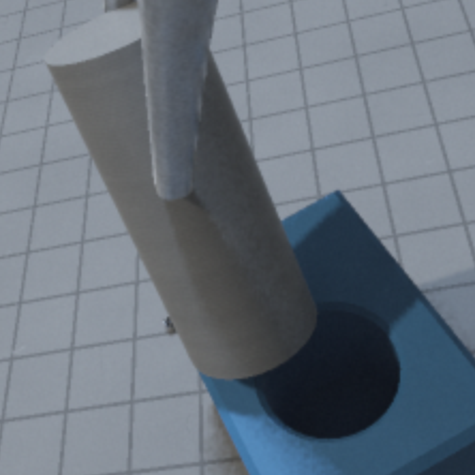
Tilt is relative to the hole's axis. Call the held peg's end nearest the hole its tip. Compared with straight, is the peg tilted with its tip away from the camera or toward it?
It's tilted with its tip toward the camera.
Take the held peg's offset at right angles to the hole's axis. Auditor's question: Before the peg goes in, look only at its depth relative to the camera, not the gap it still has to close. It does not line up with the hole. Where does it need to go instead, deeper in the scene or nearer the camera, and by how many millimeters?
Nearer the camera, 8.6 mm
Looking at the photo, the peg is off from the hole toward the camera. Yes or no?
No
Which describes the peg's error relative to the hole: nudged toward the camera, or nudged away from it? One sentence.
It's nudged away from the camera.
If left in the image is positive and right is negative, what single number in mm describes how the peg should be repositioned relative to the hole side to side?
-9.2 mm
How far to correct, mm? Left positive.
-9.2 mm
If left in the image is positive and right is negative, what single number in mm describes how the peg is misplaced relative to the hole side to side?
+9.2 mm
